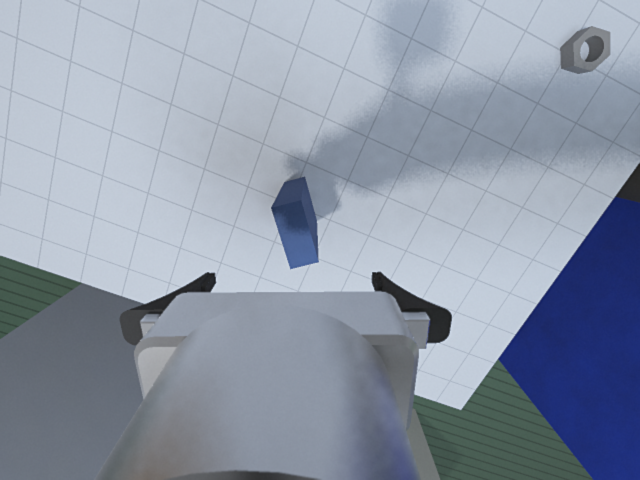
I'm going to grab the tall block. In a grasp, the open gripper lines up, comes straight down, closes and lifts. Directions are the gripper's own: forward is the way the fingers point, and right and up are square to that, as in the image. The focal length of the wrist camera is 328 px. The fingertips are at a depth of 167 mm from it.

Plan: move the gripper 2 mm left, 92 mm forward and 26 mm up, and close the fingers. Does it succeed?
No
